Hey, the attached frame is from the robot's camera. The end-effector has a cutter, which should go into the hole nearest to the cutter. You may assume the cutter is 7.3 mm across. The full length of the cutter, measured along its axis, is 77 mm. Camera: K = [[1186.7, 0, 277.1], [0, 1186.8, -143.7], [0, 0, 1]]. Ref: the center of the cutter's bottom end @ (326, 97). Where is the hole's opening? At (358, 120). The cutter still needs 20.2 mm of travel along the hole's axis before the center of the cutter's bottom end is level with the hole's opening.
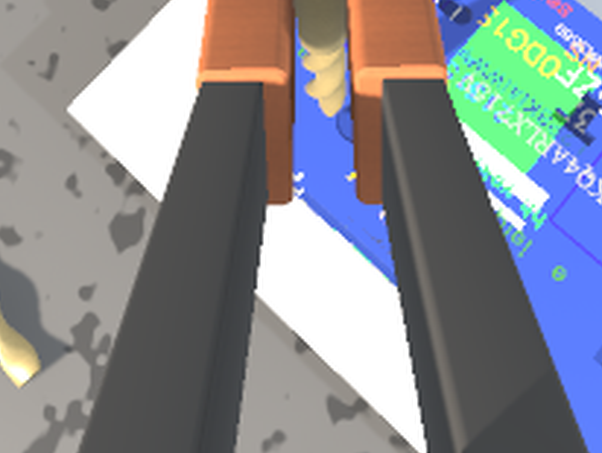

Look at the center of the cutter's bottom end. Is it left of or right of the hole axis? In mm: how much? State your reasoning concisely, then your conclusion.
Leading end at (326, 97), hole at (358, 120)
Gap along the axis ≈ 20.2 mm
Pushed straight in, it lands at (326, 120)
Its miss has a component of 31.8 px left
Scale that way ≈ 5.03 px/mm
Offset = 31.8 / 5.03 = 6.3 mm
Answer: 6.3 mm left

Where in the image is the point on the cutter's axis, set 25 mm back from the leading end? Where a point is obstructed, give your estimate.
(324, 62)

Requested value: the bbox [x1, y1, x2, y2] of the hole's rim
[339, 100, 378, 140]

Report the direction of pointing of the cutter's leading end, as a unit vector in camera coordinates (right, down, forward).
[0.05, 0.41, 0.91]

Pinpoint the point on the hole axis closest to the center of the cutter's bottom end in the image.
(361, 97)
